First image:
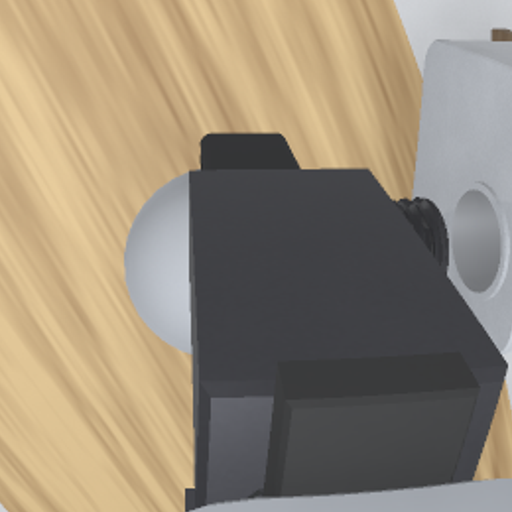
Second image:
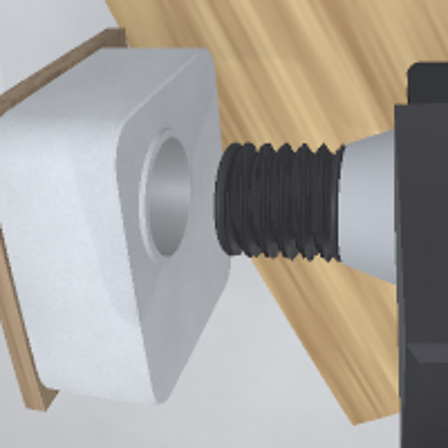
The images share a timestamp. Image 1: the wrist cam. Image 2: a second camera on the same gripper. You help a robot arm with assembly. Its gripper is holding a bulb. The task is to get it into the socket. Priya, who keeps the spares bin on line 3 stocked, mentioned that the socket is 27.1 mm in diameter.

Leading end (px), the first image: [428, 246]
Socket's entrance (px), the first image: [474, 241]
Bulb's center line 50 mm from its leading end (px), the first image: [239, 261]
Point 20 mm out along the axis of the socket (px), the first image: [407, 247]
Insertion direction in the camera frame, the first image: [1.00, -0.04, 0.01]
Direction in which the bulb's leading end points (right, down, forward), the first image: [1.00, -0.05, 0.01]
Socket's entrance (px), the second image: [170, 197]
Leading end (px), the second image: [229, 198]
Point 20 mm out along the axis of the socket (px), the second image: [256, 201]
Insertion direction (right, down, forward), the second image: [-0.98, -0.02, 0.18]
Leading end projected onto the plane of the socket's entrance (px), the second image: [170, 195]
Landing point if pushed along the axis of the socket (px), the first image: [474, 242]
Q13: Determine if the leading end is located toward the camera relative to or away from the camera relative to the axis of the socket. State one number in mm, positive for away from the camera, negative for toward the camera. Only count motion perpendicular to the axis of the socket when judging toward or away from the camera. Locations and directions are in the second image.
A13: -0.2
